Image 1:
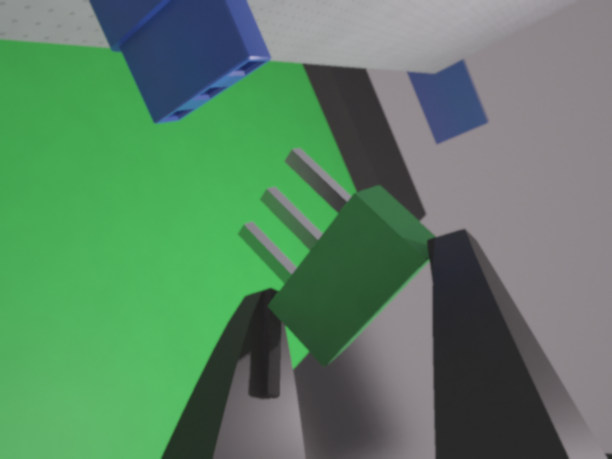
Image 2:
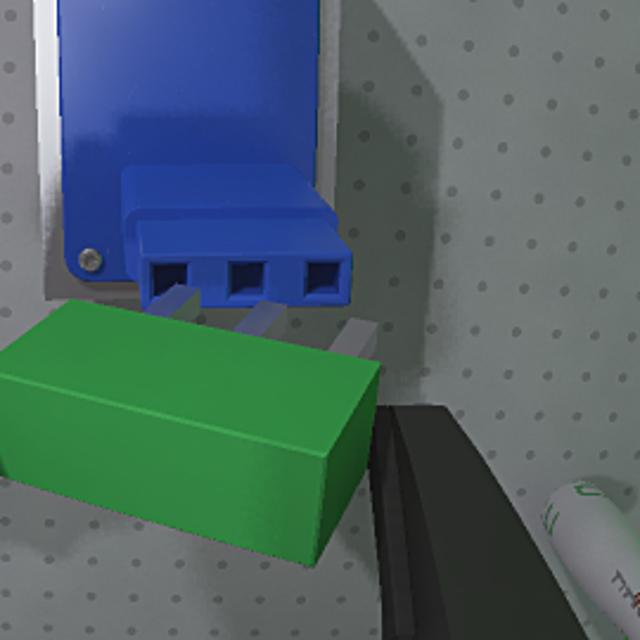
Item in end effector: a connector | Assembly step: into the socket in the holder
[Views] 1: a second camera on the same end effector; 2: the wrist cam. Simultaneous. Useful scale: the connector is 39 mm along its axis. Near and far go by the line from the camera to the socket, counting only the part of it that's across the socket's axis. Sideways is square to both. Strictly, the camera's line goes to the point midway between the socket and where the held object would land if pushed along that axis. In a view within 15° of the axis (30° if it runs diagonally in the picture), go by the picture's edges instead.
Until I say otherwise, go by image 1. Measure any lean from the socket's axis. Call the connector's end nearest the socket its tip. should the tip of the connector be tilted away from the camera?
no
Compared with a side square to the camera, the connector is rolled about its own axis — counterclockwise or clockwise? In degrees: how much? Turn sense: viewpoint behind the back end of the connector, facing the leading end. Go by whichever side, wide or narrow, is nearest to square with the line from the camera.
Counterclockwise, 31 deg
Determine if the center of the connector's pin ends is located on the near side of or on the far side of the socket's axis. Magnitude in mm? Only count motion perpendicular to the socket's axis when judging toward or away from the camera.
Far side, 3 mm
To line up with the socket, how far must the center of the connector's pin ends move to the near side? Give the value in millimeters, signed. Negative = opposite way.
3
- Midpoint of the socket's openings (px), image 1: x=210, y=93
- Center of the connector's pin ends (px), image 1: x=267, y=193
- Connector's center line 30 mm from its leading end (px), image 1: x=354, y=280
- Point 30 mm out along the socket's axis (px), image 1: x=262, y=211
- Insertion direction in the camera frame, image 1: [-0.40, -0.91, -0.08]
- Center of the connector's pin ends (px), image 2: x=273, y=315
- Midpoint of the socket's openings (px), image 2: x=248, y=281
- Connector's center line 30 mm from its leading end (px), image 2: x=176, y=425
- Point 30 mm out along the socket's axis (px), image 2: x=279, y=355
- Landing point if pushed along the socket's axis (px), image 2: x=246, y=255
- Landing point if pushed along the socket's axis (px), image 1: x=222, y=91
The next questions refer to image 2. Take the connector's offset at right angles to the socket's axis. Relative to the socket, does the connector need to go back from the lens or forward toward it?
Back from the lens, 4 mm.
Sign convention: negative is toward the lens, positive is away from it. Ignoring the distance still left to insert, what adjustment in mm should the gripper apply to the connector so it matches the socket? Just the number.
4
